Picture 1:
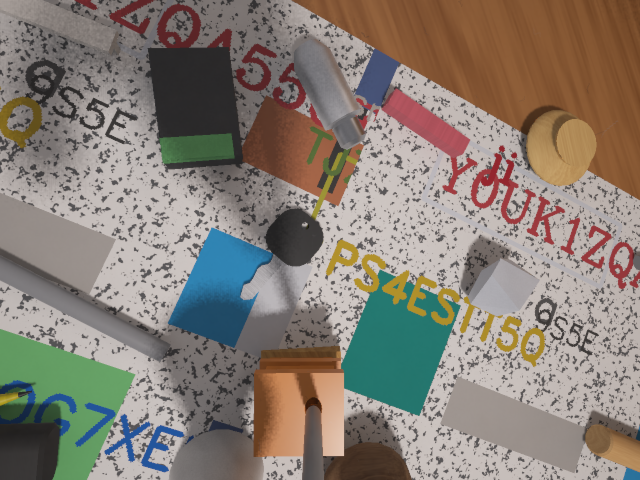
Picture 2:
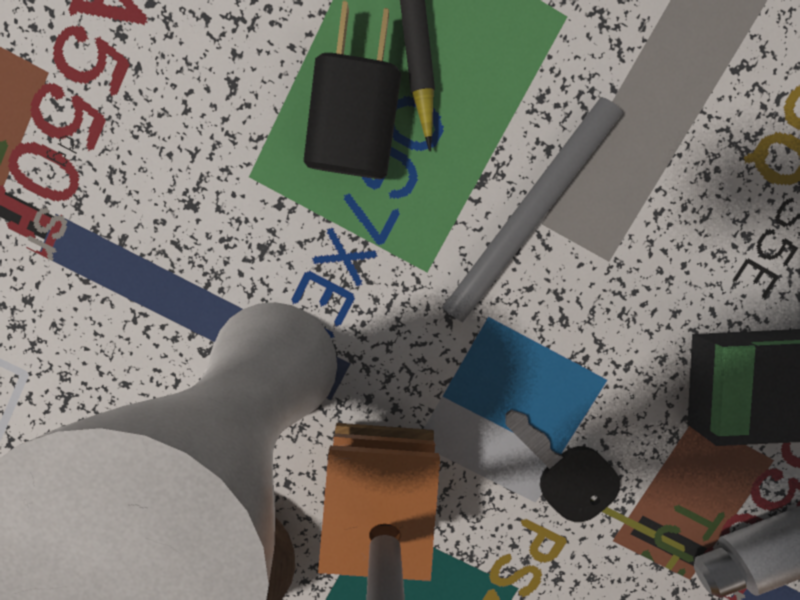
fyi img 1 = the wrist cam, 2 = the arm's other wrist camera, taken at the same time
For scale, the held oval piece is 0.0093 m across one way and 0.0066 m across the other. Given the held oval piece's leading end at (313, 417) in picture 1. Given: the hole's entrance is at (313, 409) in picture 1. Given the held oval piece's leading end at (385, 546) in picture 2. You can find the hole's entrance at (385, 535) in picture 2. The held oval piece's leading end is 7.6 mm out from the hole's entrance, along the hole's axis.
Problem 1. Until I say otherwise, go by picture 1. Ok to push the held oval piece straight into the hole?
Yes. It's lined up and straight, so slide it straight in.
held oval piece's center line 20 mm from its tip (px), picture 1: (313, 442)
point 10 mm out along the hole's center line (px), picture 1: (313, 419)
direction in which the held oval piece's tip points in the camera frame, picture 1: [-0.02, 0.03, 1.00]
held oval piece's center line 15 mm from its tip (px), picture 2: (385, 571)
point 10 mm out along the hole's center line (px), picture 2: (385, 550)
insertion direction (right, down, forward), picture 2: [-0.03, 0.02, 1.00]
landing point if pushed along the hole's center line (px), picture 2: (385, 535)
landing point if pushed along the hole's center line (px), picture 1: (313, 409)
